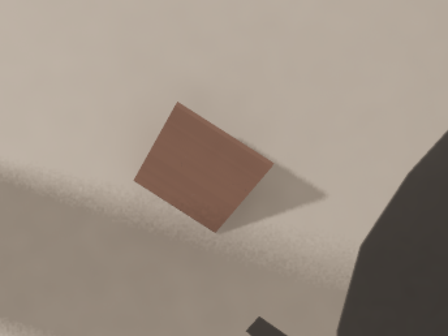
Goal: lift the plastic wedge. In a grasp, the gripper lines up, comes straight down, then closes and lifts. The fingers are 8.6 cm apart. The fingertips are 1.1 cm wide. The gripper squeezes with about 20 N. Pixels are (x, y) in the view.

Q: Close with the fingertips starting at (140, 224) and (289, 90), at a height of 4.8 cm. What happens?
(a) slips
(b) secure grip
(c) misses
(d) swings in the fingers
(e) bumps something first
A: c
